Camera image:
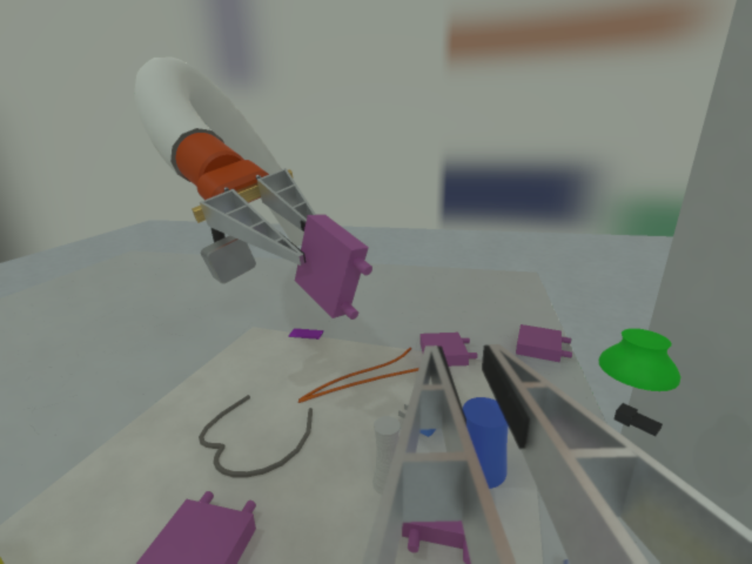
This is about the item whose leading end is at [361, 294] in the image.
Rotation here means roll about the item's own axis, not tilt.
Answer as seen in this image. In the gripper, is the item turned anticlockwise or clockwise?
clockwise

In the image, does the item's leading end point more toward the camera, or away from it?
toward

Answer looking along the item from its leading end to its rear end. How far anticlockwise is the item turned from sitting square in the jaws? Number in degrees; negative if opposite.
-21.2
